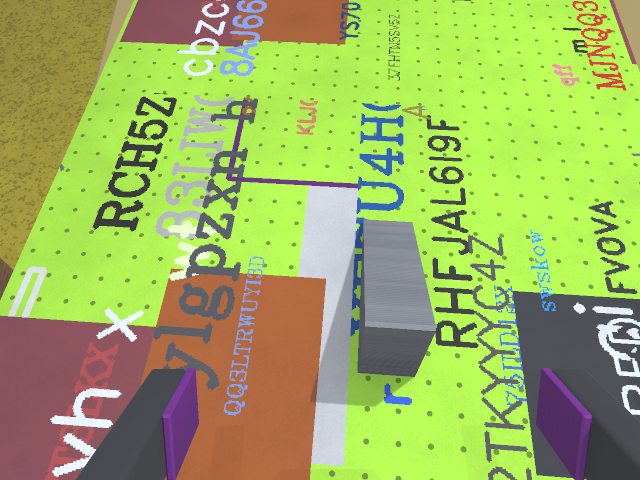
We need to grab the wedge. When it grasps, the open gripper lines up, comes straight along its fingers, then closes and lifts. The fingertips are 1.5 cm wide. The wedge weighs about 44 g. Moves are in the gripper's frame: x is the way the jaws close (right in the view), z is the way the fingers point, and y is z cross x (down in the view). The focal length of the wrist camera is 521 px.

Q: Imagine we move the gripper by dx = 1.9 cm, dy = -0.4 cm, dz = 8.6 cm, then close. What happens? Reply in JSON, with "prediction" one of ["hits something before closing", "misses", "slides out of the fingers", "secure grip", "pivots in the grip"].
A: {"prediction": "secure grip"}

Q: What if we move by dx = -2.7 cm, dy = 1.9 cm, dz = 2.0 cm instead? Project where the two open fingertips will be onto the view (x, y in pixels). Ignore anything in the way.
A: (123, 419) and (409, 419)
